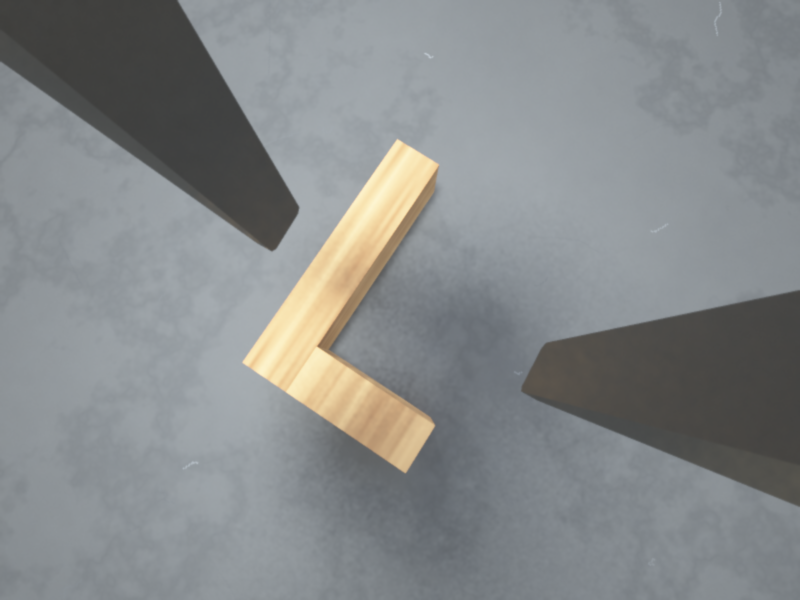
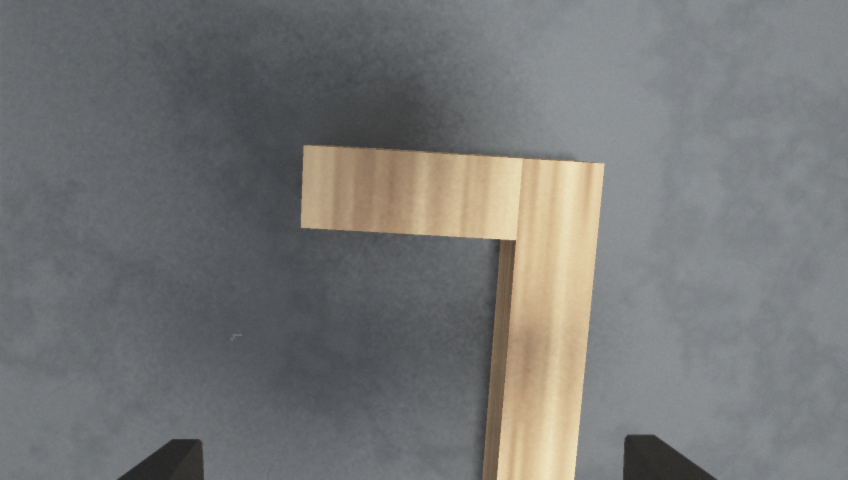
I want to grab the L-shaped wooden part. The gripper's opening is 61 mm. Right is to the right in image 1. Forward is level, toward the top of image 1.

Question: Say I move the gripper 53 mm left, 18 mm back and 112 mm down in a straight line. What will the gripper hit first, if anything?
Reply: The L-shaped wooden part
